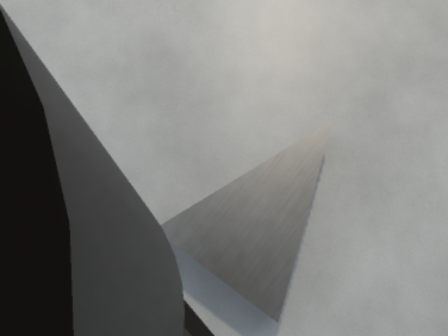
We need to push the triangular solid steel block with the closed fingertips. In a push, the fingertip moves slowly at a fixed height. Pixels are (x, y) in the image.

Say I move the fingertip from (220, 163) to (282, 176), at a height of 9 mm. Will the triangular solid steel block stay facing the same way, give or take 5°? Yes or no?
No

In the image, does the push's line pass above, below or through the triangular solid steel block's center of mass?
Above it

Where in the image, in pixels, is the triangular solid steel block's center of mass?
(255, 224)

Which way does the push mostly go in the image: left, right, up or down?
right
